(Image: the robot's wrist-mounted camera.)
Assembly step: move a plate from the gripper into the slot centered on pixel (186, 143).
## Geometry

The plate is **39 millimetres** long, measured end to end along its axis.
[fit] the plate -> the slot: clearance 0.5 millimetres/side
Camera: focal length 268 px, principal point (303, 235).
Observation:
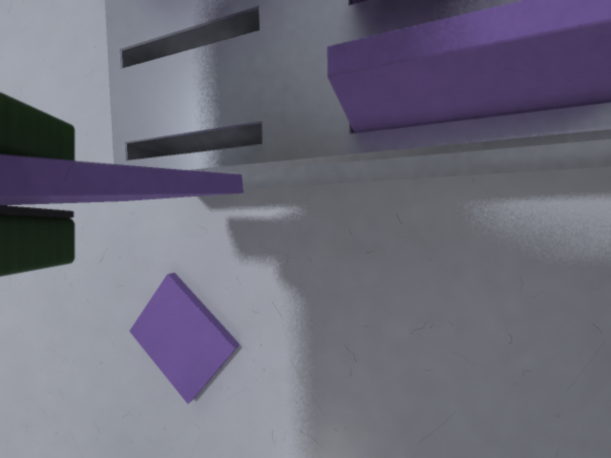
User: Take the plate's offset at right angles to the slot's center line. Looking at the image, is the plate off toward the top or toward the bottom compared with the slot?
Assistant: It's off toward the bottom of the image.

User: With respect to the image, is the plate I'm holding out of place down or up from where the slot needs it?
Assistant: down

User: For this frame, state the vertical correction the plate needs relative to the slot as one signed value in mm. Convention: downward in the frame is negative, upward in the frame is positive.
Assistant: +12.8 mm

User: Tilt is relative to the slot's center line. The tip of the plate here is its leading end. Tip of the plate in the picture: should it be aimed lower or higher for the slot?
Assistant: lower

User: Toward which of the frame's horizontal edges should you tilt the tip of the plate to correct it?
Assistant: Toward the bottom edge

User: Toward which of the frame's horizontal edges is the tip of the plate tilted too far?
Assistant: Toward the top edge

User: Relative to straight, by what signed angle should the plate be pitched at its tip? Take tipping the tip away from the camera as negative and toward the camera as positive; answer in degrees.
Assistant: -6°

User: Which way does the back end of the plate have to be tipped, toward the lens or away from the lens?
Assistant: Toward the lens

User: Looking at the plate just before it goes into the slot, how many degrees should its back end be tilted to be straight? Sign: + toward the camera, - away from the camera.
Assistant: +6°
